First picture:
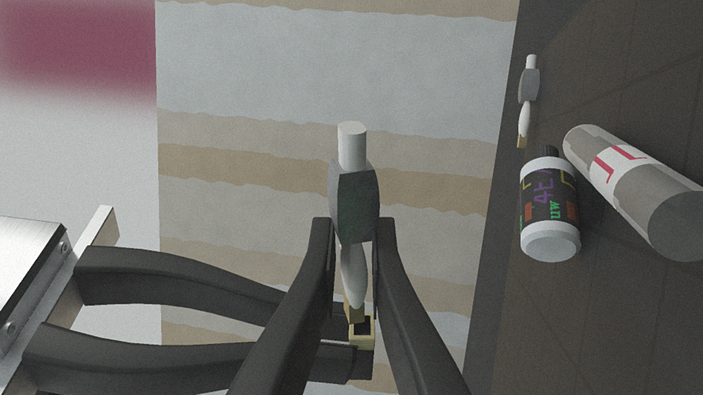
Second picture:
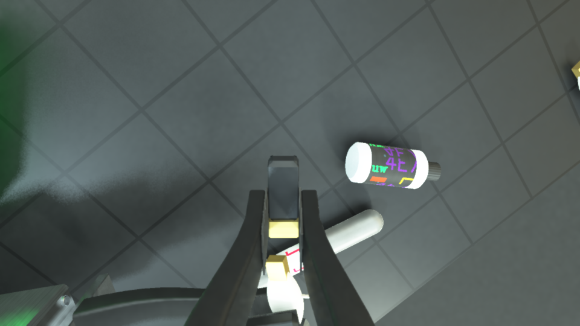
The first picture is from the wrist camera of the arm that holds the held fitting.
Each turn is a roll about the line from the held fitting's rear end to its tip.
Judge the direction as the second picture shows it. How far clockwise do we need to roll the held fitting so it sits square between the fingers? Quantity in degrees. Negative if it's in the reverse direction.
-16
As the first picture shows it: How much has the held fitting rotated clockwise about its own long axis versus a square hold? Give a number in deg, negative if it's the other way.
-16
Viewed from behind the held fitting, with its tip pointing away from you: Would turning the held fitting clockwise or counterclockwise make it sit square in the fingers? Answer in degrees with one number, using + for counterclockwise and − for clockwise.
-16
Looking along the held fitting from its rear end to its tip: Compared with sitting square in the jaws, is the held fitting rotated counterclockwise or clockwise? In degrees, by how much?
16 degrees counterclockwise
